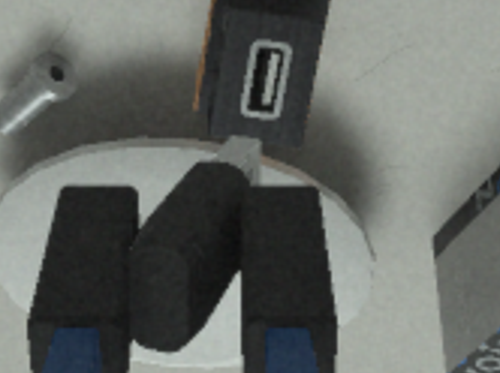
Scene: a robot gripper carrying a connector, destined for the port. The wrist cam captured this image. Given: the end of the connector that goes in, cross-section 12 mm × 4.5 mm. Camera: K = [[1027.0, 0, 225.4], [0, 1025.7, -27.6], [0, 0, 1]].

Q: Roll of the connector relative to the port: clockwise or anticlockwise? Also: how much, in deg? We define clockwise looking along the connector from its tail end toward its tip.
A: anticlockwise, 9°

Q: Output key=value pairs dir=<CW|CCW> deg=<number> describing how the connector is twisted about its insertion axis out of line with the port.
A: dir=CCW deg=9

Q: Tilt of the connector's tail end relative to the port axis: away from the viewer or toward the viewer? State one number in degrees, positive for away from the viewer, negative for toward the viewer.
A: -6

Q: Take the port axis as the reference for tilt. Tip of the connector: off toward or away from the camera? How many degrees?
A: Away, 6°

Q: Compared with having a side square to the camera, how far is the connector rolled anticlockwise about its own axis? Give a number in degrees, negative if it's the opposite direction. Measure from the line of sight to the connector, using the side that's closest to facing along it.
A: 32

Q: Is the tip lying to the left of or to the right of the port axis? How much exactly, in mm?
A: left, 4.2 mm

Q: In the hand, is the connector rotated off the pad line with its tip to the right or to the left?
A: right

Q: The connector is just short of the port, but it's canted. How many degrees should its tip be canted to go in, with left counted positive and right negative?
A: +17°

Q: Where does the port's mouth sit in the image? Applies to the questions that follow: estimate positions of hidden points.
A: (265, 80)

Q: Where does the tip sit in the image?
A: (245, 176)

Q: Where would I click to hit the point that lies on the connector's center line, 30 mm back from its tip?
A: (170, 279)

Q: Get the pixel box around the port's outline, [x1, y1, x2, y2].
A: [246, 45, 285, 114]

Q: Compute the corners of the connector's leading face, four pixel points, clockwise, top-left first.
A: (230, 134), (261, 138), (259, 217), (229, 213)

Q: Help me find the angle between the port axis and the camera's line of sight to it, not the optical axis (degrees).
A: 23°

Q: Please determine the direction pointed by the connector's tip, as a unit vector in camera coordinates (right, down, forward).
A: [0.30, -0.21, 0.93]

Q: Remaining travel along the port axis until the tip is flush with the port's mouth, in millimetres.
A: 34.9 mm

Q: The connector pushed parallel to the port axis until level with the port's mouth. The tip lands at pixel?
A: (241, 79)
